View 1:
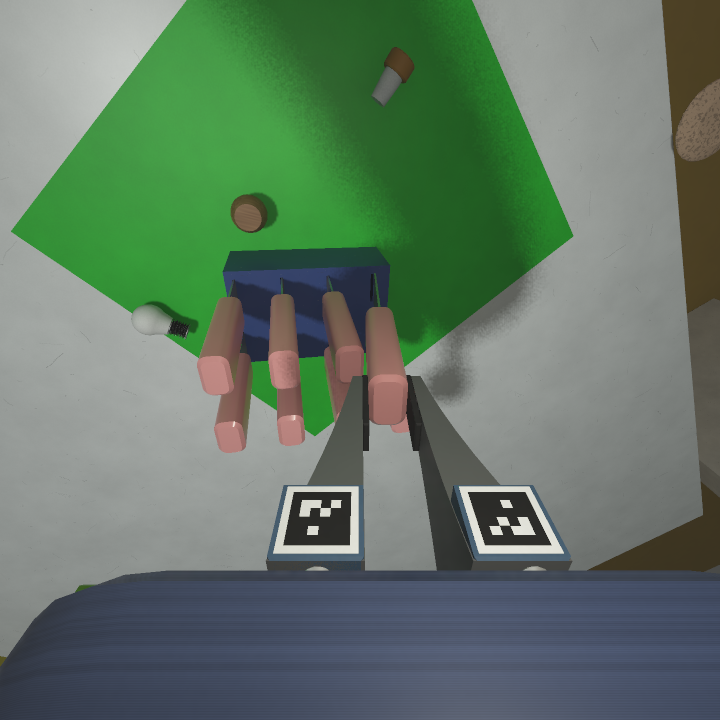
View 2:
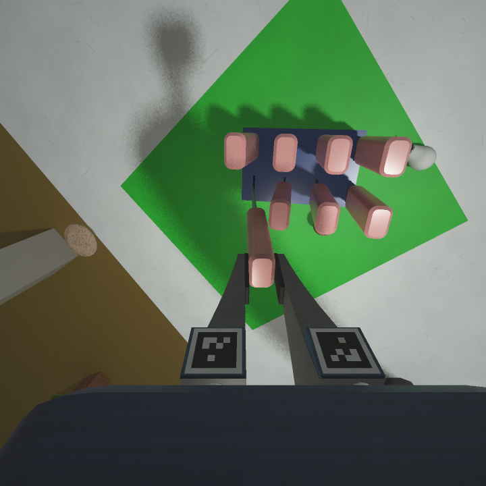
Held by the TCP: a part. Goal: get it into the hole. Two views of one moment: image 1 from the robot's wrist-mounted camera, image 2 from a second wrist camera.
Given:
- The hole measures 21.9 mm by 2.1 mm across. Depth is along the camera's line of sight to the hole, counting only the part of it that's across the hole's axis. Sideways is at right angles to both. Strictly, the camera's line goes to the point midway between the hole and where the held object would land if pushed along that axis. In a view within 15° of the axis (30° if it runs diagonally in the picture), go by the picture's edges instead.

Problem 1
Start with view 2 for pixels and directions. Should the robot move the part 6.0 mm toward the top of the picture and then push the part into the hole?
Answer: Not yet. Swing the part's rear end 10° left and 5° toward the top of the picture, pivoting on its tip. Then make that move, and slide it straight in.
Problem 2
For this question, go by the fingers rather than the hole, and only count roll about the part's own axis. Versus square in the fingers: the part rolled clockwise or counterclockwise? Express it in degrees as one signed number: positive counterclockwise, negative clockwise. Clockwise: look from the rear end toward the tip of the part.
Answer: 0
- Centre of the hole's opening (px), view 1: (371, 287)
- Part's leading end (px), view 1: (374, 285)
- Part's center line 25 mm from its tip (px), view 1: (375, 297)
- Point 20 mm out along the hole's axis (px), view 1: (377, 298)
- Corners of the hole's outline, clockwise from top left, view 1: (370, 273), (373, 273), (372, 301), (369, 301)
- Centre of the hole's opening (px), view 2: (253, 185)
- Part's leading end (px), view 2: (252, 193)
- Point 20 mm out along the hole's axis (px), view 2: (251, 189)
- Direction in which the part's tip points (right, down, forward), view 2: [0.00, -0.48, 0.88]
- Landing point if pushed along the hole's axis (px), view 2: (254, 191)
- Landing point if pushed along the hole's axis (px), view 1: (371, 280)
